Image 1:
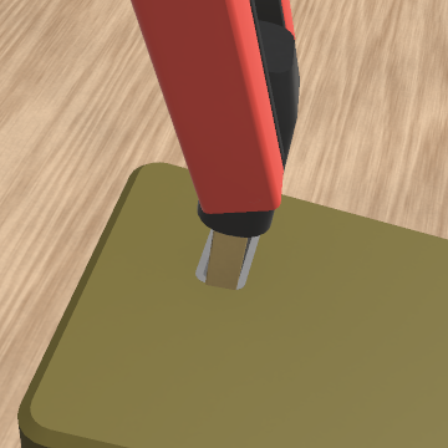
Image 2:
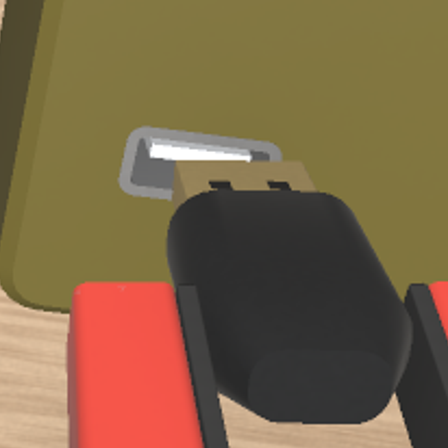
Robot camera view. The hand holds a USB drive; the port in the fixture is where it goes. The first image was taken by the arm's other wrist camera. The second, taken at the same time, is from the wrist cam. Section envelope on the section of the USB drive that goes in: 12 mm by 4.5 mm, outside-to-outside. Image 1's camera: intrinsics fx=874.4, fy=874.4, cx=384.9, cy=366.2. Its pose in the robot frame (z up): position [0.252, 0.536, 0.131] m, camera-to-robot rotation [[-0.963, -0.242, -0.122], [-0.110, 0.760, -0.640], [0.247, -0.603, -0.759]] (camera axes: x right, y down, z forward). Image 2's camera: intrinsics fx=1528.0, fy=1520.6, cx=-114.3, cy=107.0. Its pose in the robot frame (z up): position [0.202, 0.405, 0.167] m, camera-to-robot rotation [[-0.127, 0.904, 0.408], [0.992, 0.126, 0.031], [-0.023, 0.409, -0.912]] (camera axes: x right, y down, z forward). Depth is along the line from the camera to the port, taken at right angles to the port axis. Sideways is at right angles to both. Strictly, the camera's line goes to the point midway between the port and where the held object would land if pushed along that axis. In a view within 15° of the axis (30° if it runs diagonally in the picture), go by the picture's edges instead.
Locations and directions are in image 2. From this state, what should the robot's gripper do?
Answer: Tilt the USB drive's tail end 2 degrees away from the viewer, pivoting on its leading end. Twist it 7 degrees clockwise, as seen from its tail end. Shift the USB drive 2.8 mm to the left and 1.8 mm toward the viewer. Then push it straight in.
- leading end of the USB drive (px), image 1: x=224, y=259
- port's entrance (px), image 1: x=229, y=251
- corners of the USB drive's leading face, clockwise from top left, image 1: x=213, y=229, x=243, y=235, x=236, y=291, x=204, y=285
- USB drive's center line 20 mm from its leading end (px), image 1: x=246, y=152
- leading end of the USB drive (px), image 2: x=236, y=181
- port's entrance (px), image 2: x=199, y=168
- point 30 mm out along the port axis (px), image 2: x=263, y=339
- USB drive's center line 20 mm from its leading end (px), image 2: x=278, y=283
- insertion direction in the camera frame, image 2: [0.02, -0.41, 0.91]
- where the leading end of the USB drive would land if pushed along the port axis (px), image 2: x=233, y=174
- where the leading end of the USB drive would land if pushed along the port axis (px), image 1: x=223, y=266
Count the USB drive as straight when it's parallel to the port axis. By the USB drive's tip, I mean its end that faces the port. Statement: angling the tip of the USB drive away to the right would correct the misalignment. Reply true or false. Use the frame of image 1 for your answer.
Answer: true
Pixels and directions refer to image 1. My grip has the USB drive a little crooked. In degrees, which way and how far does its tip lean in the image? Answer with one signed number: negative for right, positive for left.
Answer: 2°
